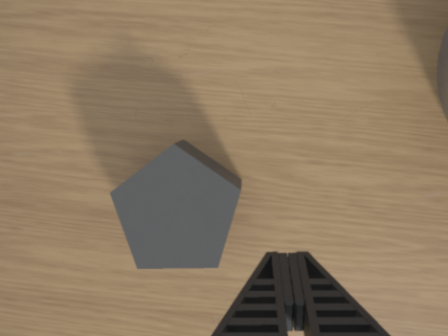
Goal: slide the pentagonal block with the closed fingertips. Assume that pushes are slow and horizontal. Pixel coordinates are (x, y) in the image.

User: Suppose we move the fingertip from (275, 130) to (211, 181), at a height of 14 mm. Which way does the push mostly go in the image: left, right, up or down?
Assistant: left

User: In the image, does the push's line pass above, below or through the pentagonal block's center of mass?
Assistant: Through it

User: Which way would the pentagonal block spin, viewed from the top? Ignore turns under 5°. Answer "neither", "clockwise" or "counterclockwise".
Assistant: neither
